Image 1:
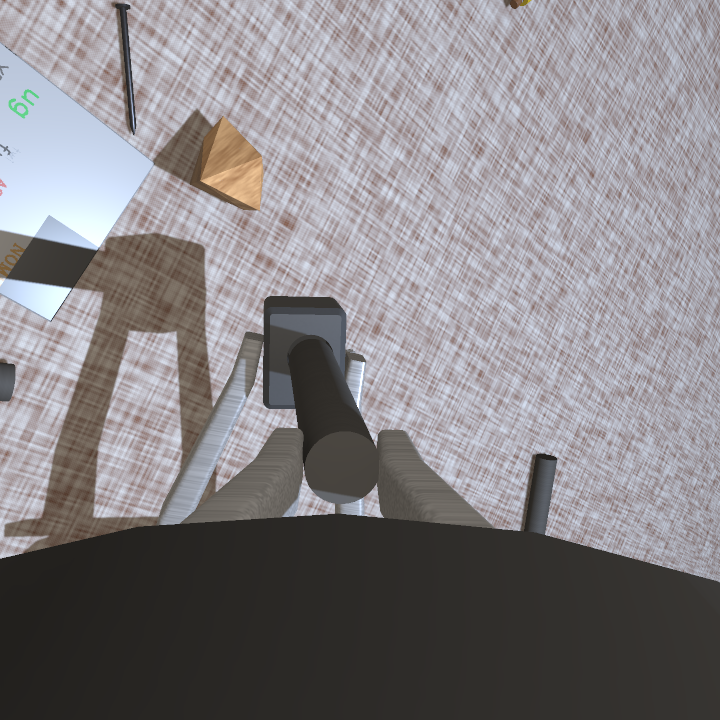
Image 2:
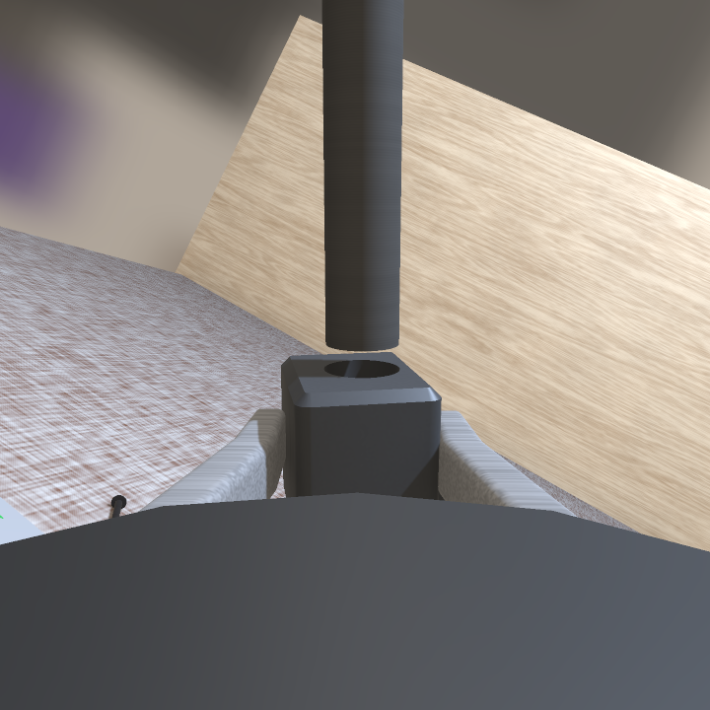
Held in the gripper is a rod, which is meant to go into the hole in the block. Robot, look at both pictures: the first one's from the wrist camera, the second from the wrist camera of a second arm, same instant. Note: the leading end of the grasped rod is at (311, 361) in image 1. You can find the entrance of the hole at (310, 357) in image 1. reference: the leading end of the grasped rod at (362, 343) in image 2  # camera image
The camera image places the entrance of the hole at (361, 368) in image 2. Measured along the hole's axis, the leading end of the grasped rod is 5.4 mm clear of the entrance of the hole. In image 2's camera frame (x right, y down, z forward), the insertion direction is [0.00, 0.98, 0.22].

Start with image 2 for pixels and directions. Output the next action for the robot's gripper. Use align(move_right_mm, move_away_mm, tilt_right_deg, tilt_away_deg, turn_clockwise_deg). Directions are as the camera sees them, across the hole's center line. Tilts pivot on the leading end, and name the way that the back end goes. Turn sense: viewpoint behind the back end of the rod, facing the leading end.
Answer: align(-0.1, 0.0, 0, 0, 0)

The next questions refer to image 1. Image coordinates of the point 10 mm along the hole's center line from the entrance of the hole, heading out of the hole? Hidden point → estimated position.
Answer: (312, 364)

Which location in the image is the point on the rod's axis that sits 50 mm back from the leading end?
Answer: (323, 402)

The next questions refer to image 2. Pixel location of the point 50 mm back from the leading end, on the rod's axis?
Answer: (362, 91)

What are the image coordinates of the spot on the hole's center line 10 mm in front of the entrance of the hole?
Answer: (362, 322)

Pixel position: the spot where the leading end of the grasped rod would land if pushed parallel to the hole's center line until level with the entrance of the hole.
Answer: (362, 368)

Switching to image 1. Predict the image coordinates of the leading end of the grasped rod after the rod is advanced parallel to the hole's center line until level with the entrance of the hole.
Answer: (310, 357)
